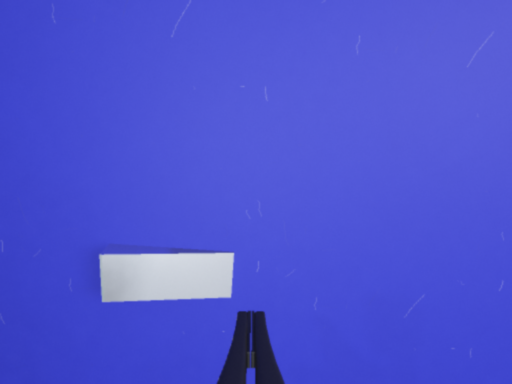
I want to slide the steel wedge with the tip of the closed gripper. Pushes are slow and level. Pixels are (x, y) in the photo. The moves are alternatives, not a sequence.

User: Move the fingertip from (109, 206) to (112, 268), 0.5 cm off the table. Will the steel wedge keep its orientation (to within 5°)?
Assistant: No

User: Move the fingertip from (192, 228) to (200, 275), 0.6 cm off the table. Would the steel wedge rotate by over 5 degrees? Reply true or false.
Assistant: true

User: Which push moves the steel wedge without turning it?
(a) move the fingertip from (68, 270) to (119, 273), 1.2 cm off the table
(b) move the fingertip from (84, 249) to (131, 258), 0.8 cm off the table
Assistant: (a)

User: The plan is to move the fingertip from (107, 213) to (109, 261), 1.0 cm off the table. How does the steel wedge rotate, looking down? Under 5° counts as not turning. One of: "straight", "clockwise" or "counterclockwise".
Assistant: counterclockwise

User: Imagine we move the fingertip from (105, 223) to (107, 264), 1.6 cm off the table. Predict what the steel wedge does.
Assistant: It slides, and turns counterclockwise by about 10° (seen from above).

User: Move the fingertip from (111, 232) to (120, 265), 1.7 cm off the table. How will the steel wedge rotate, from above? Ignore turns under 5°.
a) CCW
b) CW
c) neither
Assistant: a
